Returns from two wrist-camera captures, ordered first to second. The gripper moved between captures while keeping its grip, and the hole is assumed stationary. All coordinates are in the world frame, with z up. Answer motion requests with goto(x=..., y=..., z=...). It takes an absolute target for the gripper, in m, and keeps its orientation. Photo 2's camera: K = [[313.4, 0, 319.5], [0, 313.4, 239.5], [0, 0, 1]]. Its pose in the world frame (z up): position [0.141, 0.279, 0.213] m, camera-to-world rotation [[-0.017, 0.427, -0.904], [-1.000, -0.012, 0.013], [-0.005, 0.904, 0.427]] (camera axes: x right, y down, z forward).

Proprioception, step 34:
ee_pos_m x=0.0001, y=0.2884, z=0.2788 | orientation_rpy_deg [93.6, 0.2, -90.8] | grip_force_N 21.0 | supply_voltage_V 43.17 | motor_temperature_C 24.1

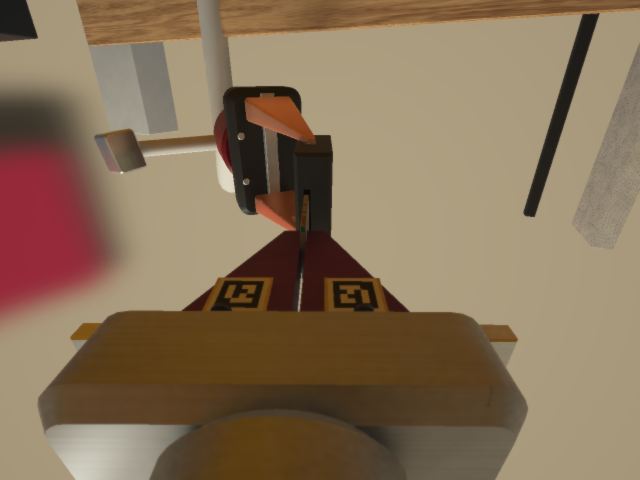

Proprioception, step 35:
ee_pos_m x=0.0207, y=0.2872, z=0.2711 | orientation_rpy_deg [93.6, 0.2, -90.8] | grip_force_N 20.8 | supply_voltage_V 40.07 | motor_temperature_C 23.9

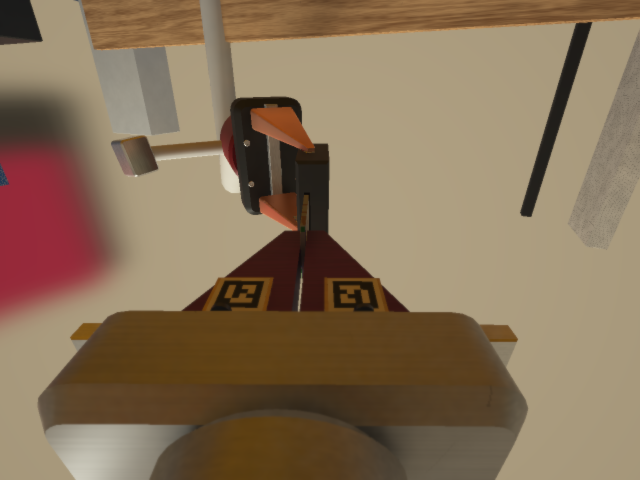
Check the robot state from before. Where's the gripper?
x=0.0207, y=0.2872, z=0.2711
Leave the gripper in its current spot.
goto(x=0.0207, y=0.2872, z=0.2711)
